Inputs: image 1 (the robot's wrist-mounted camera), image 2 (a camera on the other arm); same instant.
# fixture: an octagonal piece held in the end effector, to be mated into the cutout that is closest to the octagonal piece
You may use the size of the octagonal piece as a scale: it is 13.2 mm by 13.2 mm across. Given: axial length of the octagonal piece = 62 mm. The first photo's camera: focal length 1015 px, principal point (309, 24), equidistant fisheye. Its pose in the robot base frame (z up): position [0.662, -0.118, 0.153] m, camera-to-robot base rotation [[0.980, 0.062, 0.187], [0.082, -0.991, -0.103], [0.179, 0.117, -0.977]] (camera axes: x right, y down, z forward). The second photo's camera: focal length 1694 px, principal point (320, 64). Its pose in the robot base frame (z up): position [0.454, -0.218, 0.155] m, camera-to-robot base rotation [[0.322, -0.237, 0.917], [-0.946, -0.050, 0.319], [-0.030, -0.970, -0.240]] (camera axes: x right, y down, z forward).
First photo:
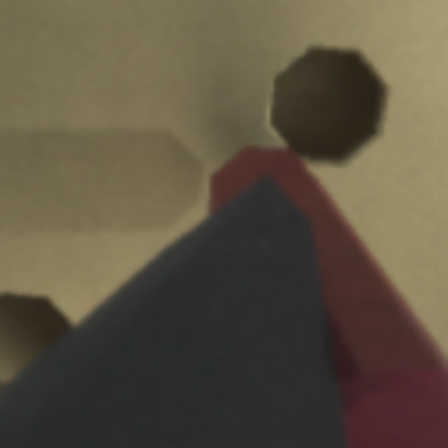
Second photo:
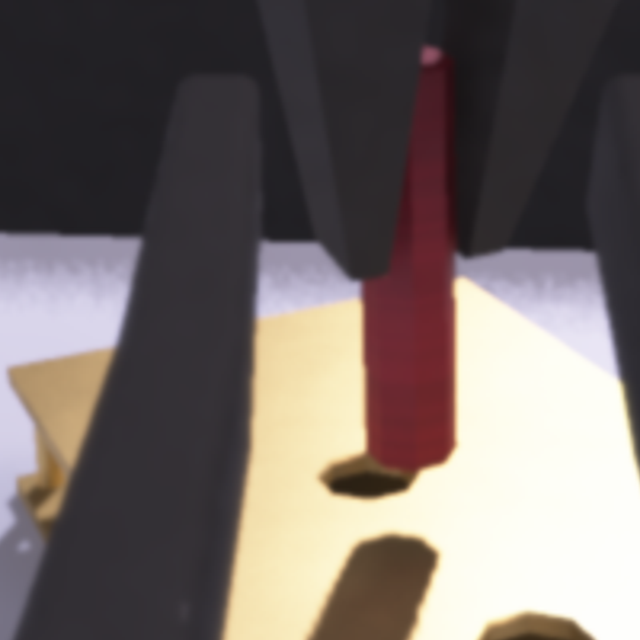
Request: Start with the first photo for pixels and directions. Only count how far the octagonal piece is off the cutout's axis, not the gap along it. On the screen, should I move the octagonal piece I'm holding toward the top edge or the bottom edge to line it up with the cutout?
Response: top
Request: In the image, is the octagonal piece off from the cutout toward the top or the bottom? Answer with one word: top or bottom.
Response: bottom
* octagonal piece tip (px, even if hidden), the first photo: (262, 198)
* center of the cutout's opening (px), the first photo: (328, 106)
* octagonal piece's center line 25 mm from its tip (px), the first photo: (297, 269)
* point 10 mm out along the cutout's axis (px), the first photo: (344, 122)
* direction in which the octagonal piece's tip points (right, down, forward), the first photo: [-0.18, -0.12, 0.98]
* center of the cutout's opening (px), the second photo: (368, 475)
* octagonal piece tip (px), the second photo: (411, 454)
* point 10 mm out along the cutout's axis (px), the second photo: (367, 418)
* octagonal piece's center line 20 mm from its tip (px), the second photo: (409, 331)
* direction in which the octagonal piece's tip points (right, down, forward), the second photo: [0.03, 0.97, 0.24]
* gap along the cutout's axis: 9.5 mm
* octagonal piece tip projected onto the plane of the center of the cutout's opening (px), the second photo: (412, 511)
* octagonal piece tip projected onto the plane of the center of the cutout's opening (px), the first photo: (252, 177)
